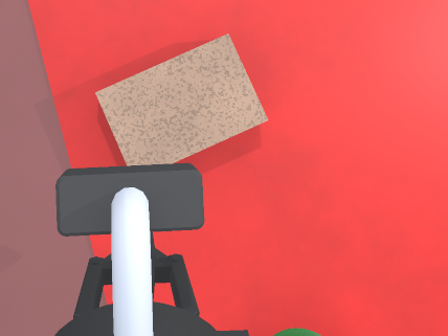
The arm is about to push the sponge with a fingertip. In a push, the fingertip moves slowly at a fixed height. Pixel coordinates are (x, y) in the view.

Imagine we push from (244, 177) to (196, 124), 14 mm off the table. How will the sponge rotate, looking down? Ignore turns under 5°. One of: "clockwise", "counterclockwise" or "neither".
neither
